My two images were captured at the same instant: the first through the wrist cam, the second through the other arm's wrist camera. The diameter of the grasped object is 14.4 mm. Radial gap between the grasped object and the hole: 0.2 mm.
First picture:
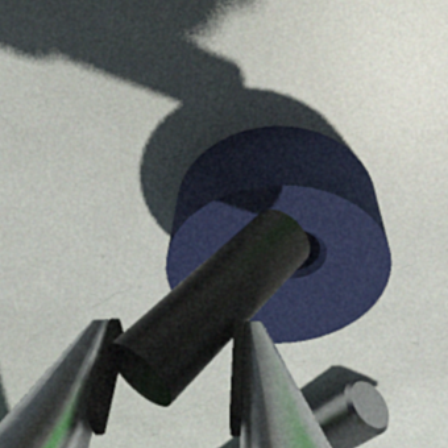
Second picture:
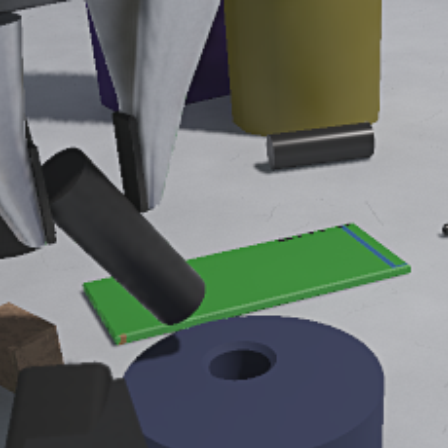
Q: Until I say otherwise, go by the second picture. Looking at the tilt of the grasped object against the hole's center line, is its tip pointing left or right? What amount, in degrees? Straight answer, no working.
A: Right, 29°
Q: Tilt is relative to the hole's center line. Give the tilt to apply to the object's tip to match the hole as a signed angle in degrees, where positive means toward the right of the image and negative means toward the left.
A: -29°
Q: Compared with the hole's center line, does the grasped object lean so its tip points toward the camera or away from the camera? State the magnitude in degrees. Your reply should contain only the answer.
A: Away, 20°
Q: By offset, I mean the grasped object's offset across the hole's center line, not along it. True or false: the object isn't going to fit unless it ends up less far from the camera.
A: True
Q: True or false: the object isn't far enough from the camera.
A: False
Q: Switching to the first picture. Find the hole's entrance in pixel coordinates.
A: [292, 254]
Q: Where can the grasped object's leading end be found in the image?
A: [281, 238]
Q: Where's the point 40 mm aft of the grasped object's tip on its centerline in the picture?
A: [155, 359]
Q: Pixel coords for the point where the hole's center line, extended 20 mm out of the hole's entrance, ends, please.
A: [296, 314]
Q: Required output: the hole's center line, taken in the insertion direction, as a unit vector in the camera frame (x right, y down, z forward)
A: [0.00, -0.74, 0.67]
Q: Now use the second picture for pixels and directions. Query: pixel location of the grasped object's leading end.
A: [180, 299]
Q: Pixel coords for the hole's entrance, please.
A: [239, 360]
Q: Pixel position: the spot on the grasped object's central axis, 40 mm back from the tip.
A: [70, 189]
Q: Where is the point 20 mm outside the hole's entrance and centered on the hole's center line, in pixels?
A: [233, 283]
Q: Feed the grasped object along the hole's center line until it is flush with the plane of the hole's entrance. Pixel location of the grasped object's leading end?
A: [185, 341]
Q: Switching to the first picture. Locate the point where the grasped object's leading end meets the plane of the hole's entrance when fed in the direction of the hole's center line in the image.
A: [279, 205]
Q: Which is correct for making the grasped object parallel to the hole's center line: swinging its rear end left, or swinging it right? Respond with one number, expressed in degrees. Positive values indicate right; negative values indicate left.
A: 34
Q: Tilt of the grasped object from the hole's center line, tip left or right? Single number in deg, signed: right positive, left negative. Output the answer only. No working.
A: 34
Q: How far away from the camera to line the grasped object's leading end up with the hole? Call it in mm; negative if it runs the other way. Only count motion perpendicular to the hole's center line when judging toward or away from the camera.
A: 16.5
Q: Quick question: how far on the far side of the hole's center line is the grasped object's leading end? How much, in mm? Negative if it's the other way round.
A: -16.5
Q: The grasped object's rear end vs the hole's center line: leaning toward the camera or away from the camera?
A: Toward
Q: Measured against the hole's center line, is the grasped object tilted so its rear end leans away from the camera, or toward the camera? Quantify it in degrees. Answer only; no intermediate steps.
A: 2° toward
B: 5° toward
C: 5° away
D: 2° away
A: B
